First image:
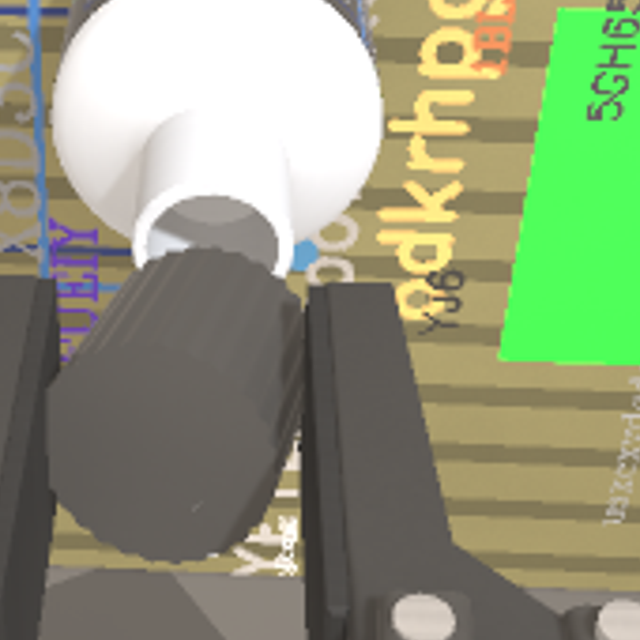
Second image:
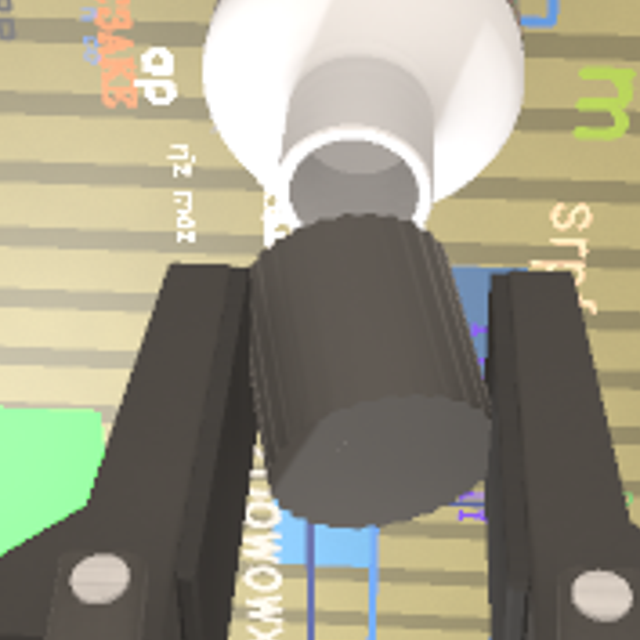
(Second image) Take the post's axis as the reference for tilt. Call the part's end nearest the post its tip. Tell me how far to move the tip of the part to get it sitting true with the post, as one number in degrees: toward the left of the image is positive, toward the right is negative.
-13°
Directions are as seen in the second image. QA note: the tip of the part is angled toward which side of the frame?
Left
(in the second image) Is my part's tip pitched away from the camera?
No.
